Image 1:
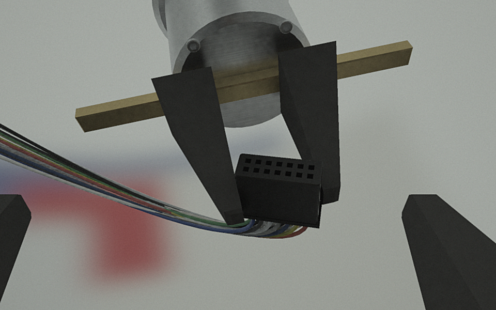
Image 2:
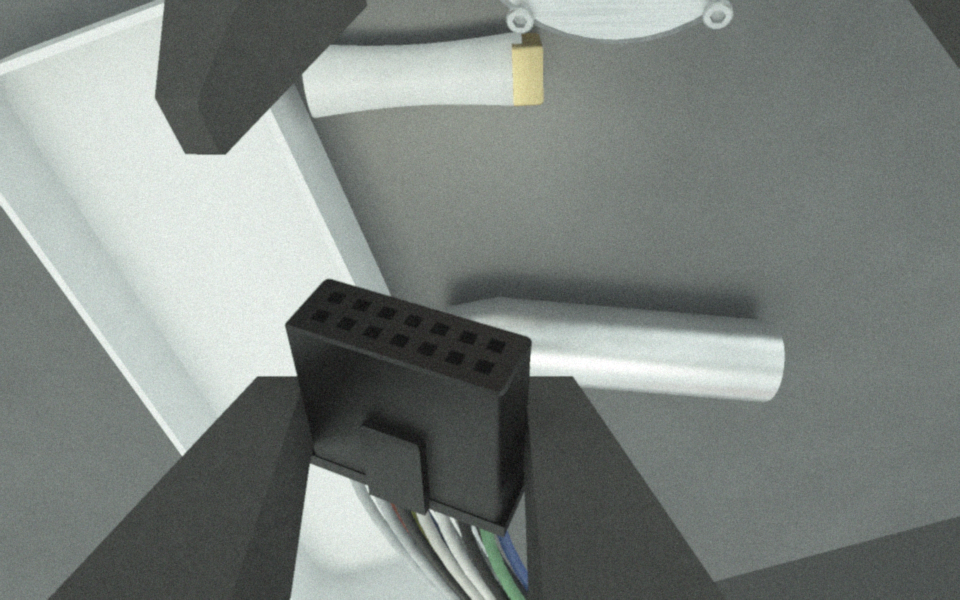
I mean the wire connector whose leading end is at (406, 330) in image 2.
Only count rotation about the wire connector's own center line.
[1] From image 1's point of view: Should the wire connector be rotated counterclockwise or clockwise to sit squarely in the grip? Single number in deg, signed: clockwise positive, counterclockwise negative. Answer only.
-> -23

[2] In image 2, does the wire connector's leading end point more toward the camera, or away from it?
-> Toward
